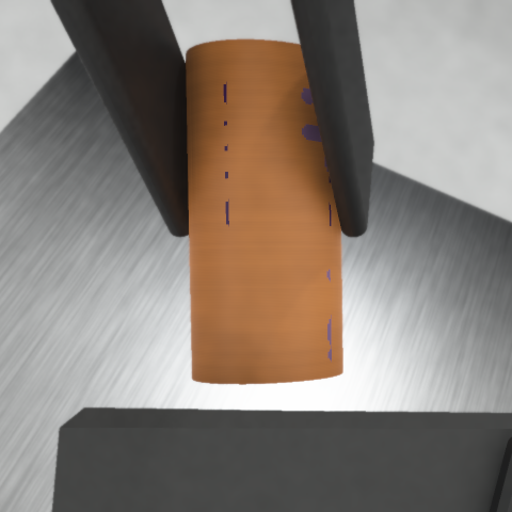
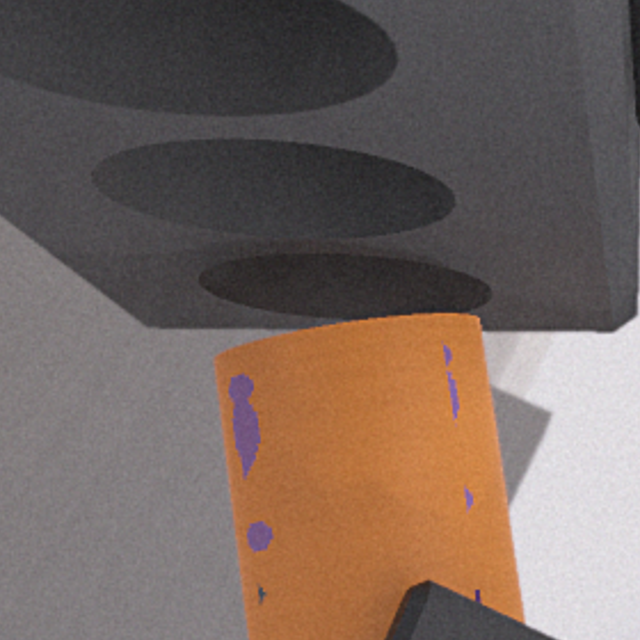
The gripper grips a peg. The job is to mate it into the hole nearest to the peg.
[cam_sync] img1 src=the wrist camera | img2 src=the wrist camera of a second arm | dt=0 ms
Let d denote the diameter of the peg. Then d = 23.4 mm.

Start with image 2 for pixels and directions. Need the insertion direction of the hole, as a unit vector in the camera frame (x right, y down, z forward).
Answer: [0.00, -0.96, 0.28]

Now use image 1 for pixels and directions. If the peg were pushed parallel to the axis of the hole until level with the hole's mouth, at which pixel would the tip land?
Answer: (267, 416)

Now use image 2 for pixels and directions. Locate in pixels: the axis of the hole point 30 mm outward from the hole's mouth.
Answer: (326, 614)

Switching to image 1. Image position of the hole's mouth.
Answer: (213, 416)

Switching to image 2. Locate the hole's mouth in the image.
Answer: (348, 289)

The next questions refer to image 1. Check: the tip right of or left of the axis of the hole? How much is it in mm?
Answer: right, 8.2 mm

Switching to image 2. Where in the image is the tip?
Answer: (349, 340)

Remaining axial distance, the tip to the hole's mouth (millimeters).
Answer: 6.6 mm

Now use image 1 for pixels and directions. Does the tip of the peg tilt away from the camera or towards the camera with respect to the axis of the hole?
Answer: away

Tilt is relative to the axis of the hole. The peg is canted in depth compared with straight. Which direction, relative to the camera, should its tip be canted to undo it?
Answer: Toward the camera

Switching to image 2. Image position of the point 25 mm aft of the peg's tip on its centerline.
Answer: (388, 623)

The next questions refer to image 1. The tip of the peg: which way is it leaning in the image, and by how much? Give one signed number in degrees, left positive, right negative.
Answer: -3.6°

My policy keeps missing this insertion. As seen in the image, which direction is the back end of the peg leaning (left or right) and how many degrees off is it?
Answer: Left, 3.6 degrees

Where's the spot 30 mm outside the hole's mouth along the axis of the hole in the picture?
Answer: (223, 230)

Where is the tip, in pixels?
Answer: (269, 375)

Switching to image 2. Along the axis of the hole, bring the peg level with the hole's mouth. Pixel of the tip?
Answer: (354, 269)
